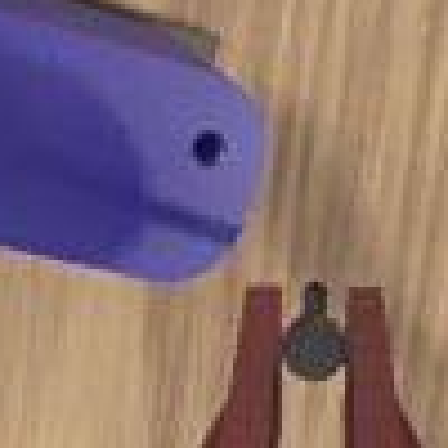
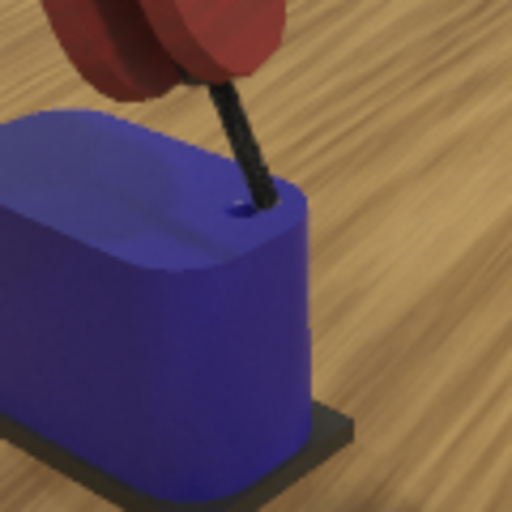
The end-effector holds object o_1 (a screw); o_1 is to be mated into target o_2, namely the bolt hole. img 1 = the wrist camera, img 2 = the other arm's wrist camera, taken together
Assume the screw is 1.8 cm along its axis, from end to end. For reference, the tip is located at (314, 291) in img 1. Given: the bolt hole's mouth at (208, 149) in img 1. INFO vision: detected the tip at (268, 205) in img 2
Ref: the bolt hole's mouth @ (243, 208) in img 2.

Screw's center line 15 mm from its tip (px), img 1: (314, 340)
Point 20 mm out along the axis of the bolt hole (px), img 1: (262, 195)
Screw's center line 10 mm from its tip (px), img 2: (234, 120)
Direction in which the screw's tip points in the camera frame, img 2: [0.35, 0.90, 0.25]
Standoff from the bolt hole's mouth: 9.9 mm
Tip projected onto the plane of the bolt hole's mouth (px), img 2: (270, 287)
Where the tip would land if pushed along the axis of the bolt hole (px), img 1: (287, 265)
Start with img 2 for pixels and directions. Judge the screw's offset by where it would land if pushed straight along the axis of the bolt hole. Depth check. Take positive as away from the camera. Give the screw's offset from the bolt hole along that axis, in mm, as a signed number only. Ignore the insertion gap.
-18.5
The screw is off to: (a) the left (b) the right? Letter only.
b
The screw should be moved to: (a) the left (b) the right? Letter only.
a
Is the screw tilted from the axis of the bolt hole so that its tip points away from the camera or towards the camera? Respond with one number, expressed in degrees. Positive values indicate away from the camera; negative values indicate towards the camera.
-8
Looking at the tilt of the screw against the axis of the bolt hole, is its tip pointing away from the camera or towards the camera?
Towards
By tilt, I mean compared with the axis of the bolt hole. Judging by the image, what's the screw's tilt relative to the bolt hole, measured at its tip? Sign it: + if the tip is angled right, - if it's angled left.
19°
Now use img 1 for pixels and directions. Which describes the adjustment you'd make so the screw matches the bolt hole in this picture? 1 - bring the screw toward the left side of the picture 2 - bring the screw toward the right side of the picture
1
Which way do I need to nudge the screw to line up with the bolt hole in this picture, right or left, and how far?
Left, 9.9 mm
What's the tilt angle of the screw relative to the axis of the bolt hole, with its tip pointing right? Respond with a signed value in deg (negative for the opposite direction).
21
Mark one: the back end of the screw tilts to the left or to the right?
left
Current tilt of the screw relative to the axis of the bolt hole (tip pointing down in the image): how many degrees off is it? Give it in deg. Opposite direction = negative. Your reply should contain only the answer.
0
